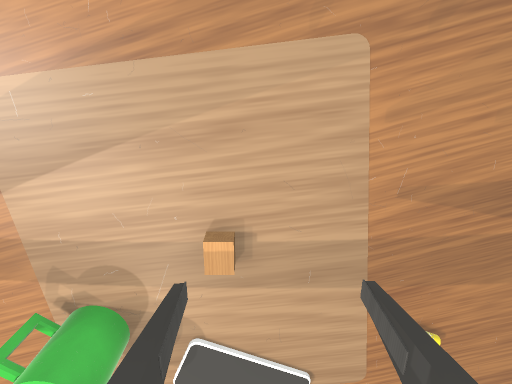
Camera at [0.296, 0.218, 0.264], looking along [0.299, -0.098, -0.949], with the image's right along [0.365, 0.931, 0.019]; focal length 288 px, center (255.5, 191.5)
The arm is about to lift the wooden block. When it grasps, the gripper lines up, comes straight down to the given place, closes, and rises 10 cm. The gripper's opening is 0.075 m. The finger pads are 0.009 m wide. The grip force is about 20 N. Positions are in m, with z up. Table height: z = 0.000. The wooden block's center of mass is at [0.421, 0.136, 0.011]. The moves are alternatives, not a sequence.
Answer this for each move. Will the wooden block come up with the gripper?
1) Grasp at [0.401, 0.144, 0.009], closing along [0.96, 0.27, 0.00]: No
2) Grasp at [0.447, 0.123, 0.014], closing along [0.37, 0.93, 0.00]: No
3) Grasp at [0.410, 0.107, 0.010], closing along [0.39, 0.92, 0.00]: No
